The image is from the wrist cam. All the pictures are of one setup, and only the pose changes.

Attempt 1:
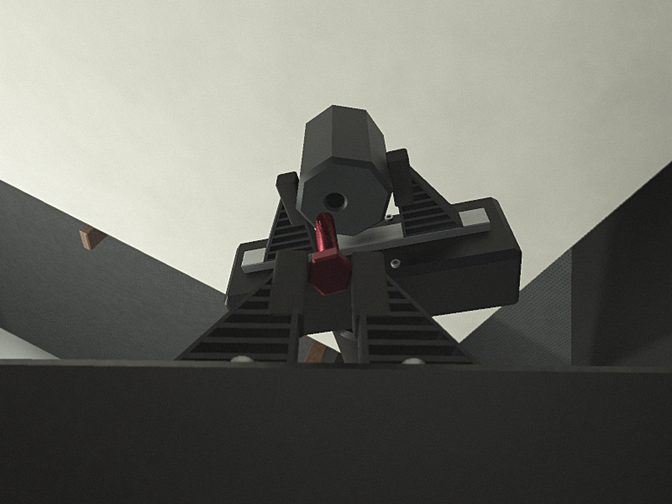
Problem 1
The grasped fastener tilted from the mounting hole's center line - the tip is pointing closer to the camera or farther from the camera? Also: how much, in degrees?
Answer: 21 deg farther
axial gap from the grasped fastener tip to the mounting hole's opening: 13.0 mm

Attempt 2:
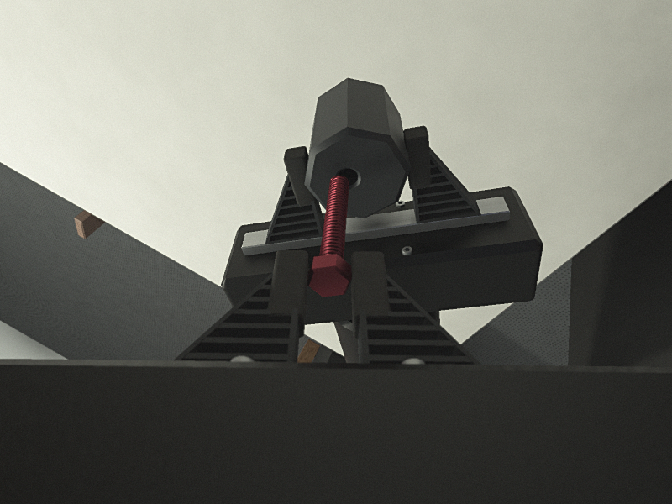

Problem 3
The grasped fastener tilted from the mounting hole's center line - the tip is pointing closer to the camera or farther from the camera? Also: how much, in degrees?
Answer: 0 deg
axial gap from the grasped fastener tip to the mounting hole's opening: 4.4 mm

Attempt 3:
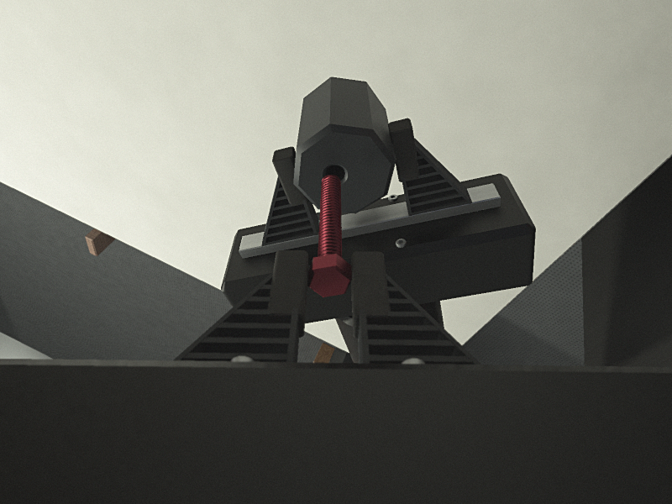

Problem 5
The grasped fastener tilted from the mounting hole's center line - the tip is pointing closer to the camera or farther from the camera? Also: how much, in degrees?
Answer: 0 deg
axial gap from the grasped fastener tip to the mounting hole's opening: 7.6 mm

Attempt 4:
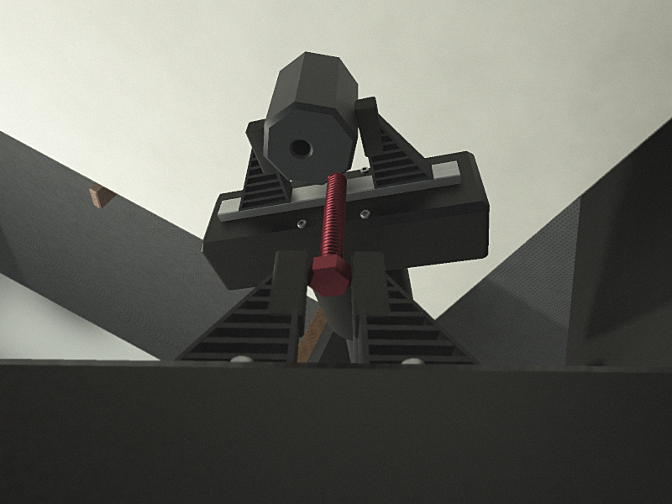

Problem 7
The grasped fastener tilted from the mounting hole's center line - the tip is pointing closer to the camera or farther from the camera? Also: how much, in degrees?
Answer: 3 deg farther
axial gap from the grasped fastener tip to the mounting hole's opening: 26.1 mm

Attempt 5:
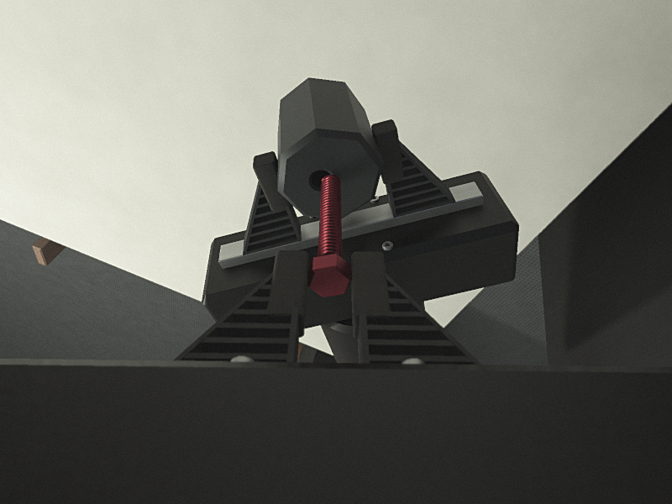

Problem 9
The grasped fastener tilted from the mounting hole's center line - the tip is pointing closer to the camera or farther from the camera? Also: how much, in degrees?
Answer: 1 deg farther
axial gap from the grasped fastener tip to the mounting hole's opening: 1.5 mm

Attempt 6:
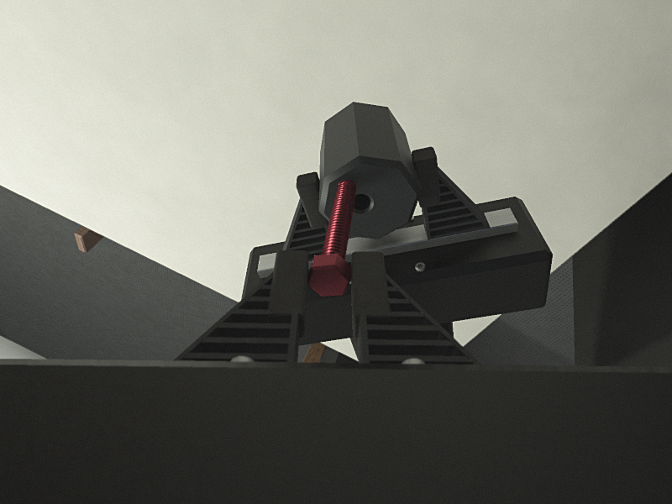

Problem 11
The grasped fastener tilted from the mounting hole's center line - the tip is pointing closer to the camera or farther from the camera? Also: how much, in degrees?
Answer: 4 deg farther
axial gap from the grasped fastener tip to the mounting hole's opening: 1.8 mm

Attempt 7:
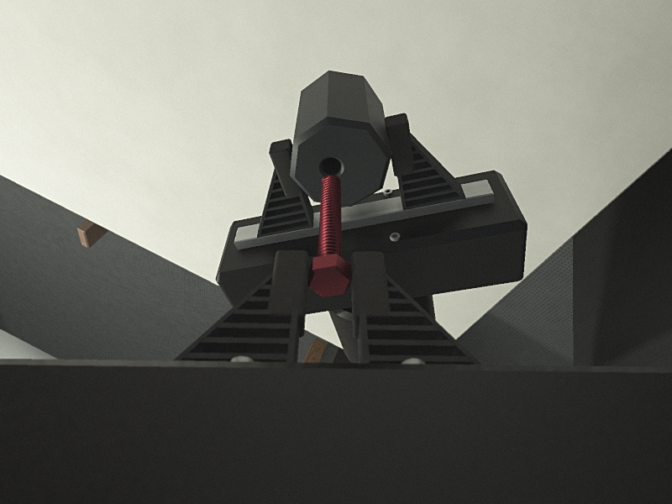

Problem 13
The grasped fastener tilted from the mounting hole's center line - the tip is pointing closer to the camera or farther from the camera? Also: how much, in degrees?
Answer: 0 deg
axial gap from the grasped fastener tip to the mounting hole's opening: 11.2 mm

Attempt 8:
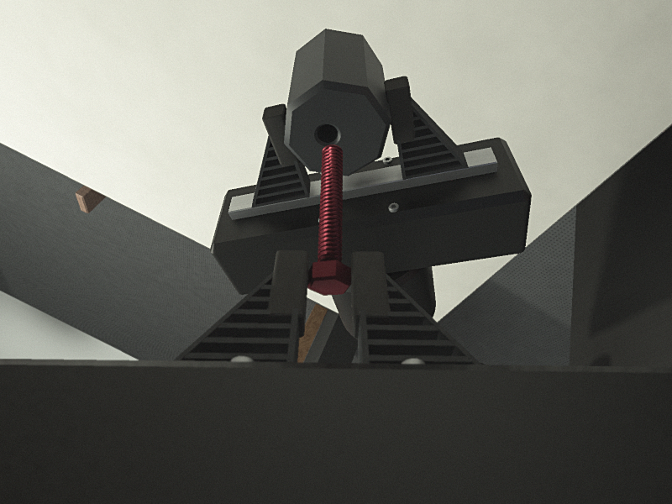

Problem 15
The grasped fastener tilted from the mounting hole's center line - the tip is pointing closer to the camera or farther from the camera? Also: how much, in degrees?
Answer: 14 deg closer
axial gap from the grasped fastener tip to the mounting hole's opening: 14.0 mm
